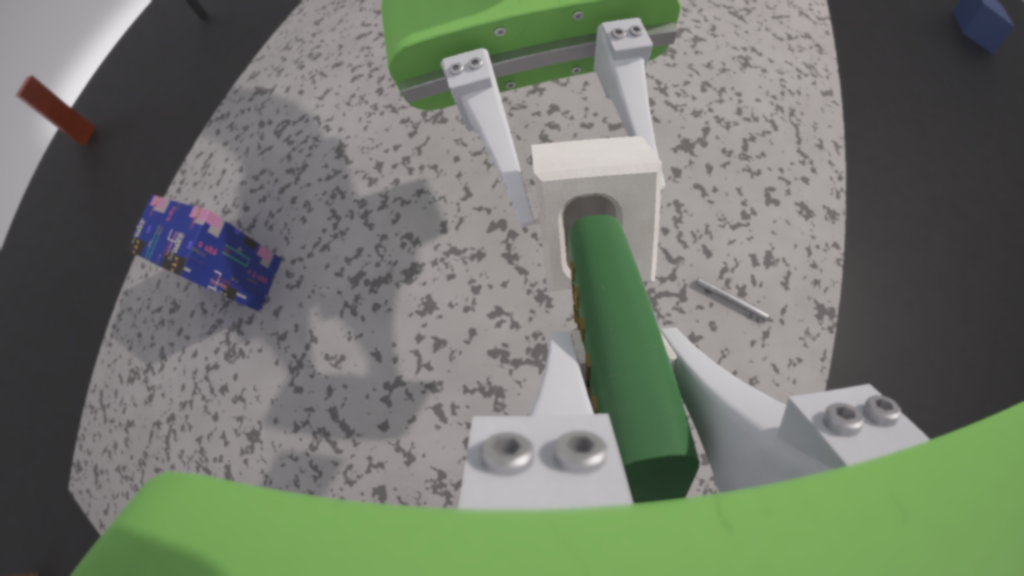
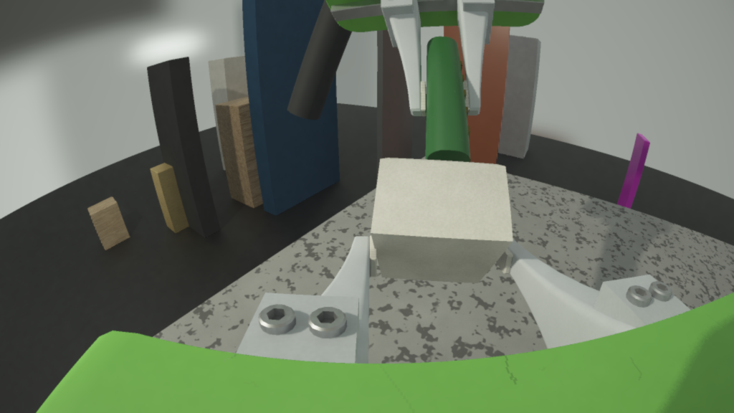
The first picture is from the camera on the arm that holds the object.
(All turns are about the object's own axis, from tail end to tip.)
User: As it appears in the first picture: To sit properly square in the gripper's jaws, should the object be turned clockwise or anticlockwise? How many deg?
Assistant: clockwise, 6°

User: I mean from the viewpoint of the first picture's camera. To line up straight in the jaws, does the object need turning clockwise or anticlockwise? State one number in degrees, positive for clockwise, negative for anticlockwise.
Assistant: 6

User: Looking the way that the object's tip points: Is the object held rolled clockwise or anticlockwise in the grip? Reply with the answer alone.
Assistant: anticlockwise
